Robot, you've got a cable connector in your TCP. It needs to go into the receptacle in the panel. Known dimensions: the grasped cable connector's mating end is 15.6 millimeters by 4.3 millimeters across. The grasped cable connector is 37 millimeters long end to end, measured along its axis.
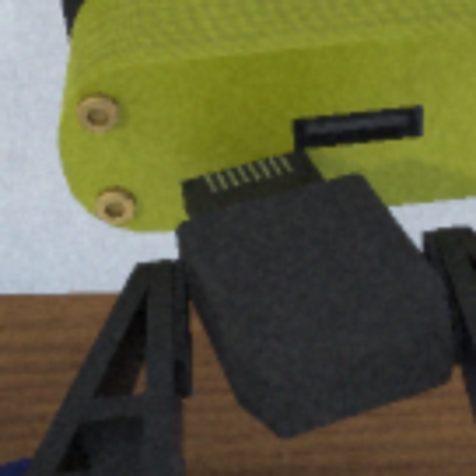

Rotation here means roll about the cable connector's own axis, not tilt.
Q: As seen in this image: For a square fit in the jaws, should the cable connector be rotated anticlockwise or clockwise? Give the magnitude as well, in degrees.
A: 0°
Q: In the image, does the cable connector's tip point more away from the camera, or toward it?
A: away
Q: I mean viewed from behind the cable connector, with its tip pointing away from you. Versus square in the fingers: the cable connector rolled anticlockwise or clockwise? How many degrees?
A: 0°
